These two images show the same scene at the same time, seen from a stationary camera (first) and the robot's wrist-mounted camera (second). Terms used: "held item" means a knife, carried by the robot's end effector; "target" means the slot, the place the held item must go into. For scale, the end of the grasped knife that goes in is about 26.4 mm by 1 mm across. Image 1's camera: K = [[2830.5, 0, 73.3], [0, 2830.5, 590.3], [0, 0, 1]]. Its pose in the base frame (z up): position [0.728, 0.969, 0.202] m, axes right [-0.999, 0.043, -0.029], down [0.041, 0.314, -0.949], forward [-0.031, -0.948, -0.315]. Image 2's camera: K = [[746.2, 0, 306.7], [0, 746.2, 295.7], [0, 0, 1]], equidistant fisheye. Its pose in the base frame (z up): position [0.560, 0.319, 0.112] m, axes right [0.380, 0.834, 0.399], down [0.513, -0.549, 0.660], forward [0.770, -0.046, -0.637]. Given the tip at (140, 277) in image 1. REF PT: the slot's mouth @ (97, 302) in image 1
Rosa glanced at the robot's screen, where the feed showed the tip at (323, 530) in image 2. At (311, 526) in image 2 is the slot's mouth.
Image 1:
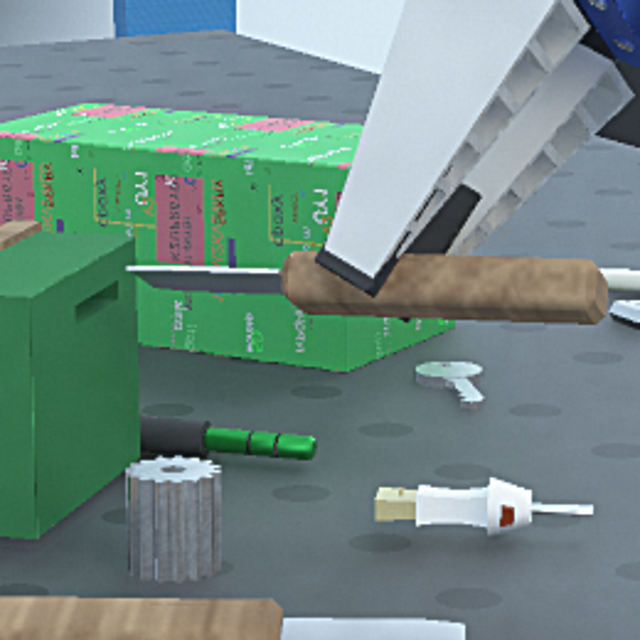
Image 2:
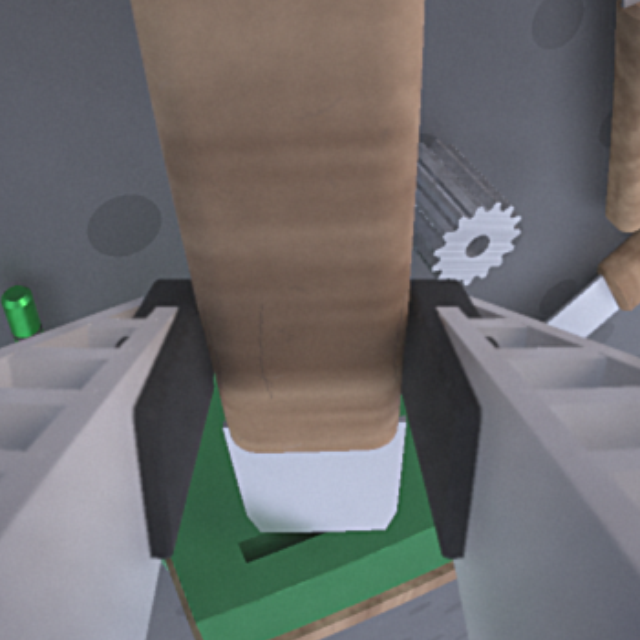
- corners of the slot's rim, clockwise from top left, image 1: (74, 306), (118, 279), (118, 299), (75, 326)

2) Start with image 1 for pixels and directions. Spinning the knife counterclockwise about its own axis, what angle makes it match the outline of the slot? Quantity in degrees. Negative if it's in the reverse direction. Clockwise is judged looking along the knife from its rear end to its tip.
+24

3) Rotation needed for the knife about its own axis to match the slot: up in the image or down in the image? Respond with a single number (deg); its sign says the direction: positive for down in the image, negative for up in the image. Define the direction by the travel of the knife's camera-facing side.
+24
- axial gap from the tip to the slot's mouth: 11 mm
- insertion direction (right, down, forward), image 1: [-0.93, -0.09, 0.35]
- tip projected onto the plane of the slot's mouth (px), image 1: (97, 275)
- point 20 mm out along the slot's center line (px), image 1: (174, 306)

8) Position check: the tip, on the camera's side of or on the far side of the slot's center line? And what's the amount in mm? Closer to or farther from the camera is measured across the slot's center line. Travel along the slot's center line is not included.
camera's side, 1 mm

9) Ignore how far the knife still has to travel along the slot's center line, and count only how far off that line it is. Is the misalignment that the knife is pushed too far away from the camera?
No
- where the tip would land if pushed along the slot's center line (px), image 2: (323, 554)

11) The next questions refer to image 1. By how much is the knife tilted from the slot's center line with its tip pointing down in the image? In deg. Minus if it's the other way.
+1
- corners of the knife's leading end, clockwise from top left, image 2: (263, 529), (382, 526), (382, 529), (263, 532)
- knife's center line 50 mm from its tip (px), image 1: (341, 284)

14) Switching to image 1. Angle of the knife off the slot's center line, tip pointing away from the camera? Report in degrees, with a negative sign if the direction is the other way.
-2

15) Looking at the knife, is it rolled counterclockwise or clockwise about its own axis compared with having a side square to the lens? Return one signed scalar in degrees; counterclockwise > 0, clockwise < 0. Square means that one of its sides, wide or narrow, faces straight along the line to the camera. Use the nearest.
-11
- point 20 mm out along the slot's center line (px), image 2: (309, 478)
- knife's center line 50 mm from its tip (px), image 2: (310, 373)

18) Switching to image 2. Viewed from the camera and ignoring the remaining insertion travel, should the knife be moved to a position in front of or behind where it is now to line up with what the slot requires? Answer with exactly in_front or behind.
behind

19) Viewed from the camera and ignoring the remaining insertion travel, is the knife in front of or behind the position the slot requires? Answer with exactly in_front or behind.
in_front

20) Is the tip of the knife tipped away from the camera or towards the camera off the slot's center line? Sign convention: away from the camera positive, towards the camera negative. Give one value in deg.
+1

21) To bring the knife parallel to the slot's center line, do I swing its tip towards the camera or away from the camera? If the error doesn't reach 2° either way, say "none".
none
